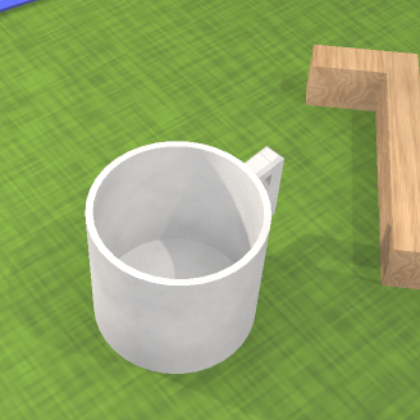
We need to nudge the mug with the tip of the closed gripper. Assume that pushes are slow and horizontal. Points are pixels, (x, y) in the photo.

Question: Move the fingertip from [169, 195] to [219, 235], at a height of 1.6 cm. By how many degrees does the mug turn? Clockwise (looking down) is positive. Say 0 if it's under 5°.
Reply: 17
